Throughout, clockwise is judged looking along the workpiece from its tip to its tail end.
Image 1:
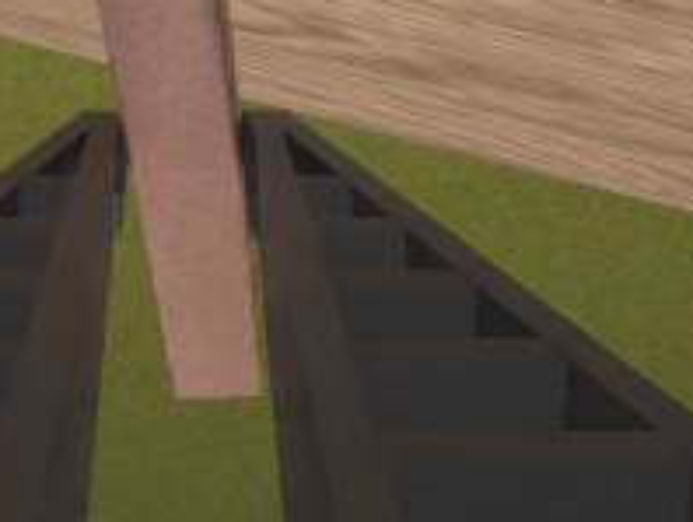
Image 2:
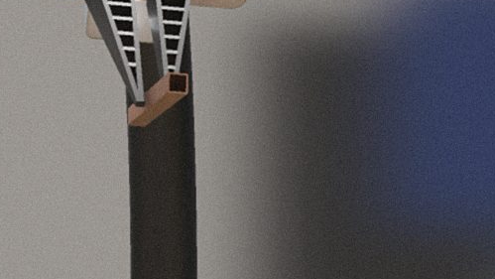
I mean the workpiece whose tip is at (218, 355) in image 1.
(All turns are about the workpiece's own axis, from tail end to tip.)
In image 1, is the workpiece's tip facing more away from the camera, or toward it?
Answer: away
